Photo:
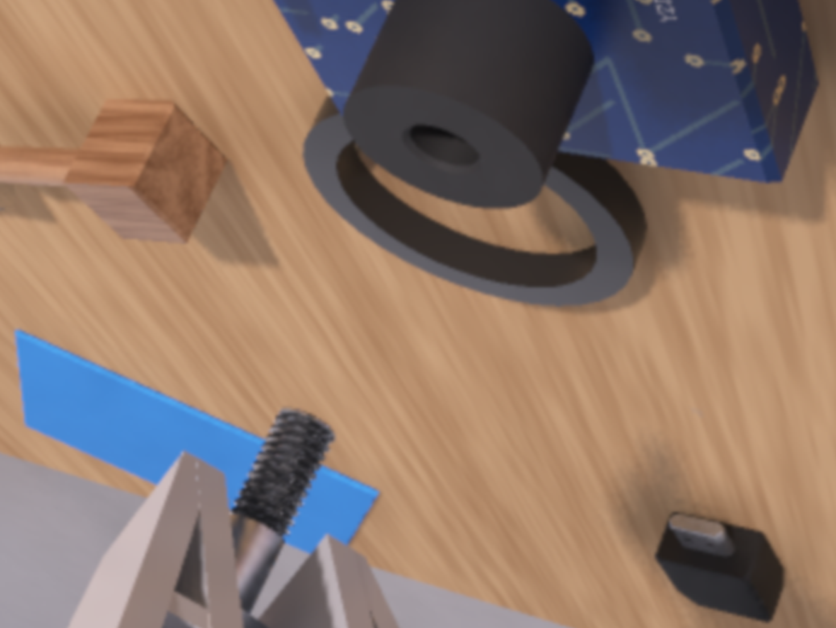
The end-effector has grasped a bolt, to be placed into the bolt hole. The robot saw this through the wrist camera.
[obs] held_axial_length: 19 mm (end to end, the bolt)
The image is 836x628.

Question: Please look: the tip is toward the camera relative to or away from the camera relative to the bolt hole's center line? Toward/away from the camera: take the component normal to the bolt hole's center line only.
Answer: toward
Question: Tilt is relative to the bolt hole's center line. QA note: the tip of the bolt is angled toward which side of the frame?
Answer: Right
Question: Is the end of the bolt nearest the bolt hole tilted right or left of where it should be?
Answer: right
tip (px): (308, 421)
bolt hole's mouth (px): (441, 149)
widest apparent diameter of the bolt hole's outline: 73 px
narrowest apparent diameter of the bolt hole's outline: 33 px
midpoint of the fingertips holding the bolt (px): (234, 557)
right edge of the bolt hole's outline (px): (475, 164)
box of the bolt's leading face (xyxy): [280, 406, 337, 437]
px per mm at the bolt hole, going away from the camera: 5.4
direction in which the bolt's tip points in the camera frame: [0.43, -0.86, 0.28]
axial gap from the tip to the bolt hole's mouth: 28 mm
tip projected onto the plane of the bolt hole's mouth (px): (444, 120)
